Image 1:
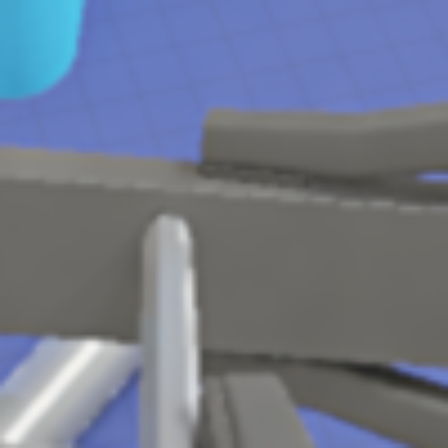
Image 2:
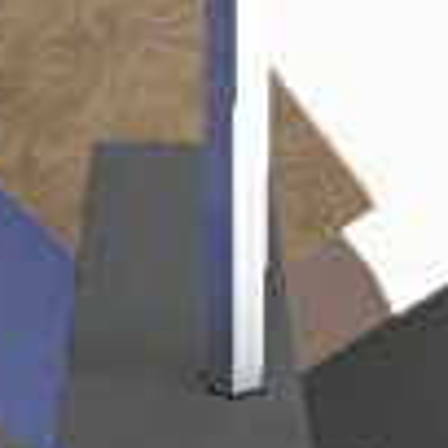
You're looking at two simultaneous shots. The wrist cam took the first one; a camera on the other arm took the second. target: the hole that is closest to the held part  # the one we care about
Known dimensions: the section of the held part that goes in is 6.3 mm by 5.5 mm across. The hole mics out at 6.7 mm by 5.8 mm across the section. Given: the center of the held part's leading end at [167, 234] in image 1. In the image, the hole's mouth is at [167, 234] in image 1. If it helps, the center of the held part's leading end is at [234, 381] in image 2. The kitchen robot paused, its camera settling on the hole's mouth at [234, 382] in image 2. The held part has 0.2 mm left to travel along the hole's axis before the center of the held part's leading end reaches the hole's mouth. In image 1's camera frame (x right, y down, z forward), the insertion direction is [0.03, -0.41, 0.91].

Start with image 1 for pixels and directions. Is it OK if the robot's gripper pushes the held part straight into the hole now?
Not yet. Roll the held part 3° anticlockwise, as seen from its rear end. Then push it straight in.
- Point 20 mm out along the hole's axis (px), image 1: [169, 282]
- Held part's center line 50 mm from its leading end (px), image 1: [169, 378]
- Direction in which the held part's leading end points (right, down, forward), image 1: [0.04, -0.42, 0.91]
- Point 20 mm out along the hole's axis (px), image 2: [237, 195]
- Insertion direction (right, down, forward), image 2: [-0.01, 0.81, 0.59]
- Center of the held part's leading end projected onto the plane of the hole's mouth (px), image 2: [234, 382]
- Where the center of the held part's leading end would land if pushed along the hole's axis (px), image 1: [167, 234]

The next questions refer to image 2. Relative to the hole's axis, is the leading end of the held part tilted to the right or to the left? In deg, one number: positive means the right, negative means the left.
0
